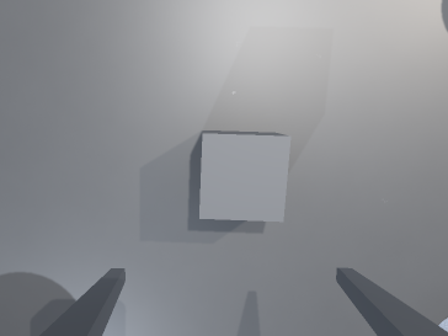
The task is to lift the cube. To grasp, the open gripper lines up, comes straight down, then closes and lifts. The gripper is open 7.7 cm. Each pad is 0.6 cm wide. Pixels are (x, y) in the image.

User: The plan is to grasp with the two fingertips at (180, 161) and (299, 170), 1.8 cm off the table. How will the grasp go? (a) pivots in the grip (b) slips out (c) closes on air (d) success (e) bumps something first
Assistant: d
